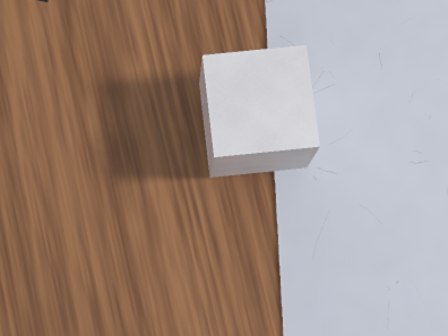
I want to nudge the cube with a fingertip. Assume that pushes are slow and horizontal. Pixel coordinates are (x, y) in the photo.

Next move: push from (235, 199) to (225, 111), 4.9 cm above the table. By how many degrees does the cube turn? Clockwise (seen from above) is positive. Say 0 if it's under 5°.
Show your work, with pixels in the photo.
In the photo, it goes mostly up.
The center of mass is at (256, 113). Projected to the push's height, it's at (259, 103).
The push's line passes left of the center of mass.
Pushing up, left of the center of mass, turns it clockwise.
Answer: 30
